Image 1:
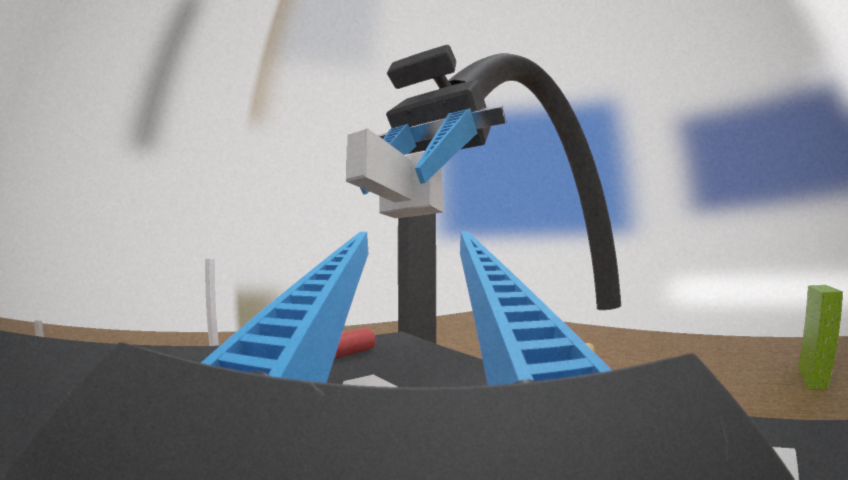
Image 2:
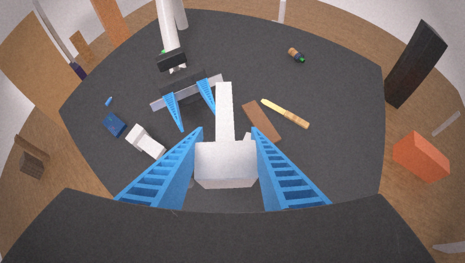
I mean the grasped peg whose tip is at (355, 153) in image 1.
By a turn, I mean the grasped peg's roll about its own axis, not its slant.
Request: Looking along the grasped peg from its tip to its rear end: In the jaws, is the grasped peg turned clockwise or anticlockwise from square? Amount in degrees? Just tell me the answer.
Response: 0°

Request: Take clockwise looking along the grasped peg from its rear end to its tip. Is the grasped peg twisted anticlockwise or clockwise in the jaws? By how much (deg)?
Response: 0°
